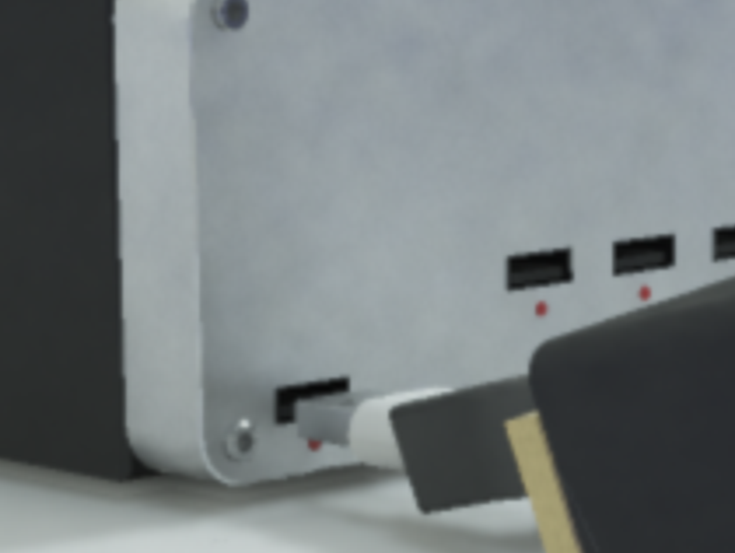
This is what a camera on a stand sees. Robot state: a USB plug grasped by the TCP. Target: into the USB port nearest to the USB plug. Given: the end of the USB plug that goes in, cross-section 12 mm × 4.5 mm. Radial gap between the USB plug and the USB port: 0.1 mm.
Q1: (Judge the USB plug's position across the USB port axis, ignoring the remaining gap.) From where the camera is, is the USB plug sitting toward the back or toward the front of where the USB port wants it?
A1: back
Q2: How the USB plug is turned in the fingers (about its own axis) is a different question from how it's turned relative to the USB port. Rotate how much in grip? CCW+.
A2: +11°
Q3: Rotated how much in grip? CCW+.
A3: -11°
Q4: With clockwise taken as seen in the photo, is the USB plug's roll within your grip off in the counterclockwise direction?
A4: No
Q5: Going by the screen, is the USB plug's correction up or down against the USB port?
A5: The correction is up on the screen.
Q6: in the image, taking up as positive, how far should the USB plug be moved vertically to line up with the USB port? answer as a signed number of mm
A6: +1.1 mm
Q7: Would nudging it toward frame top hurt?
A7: No
